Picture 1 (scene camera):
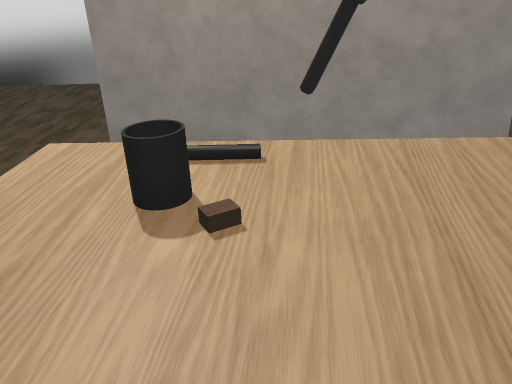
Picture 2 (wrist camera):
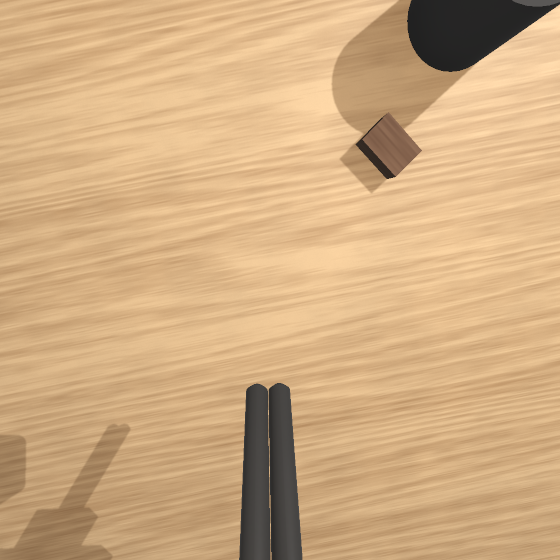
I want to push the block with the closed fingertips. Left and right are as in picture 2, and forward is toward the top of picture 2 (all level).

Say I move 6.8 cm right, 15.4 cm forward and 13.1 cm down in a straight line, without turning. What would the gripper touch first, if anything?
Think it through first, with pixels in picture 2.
Path of the gripper's tip: (268, 388) to (368, 69)
Height above the table: 16.1 cm to 3.0 cm
Nothing is in the way.
Answer: Nothing
